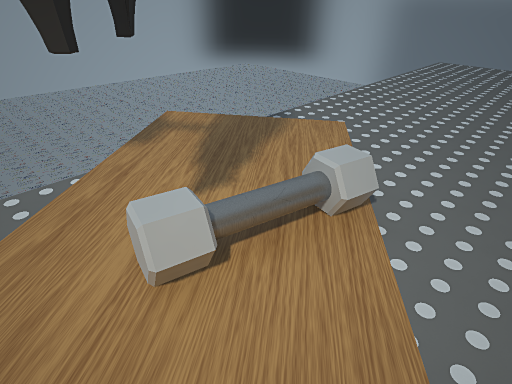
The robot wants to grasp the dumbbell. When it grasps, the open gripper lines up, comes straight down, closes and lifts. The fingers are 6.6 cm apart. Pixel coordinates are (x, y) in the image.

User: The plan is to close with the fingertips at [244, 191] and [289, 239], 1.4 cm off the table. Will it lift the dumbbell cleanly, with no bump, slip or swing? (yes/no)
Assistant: yes
